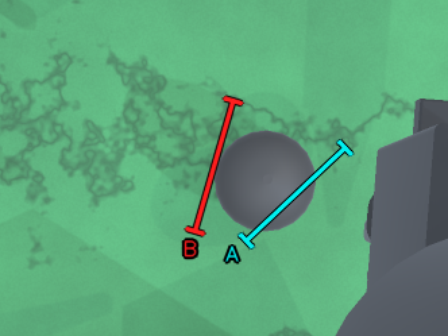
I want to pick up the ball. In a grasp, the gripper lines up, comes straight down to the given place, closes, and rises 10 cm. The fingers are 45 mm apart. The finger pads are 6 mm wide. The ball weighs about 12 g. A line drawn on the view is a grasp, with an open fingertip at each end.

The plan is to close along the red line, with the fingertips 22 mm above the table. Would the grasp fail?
Yes.
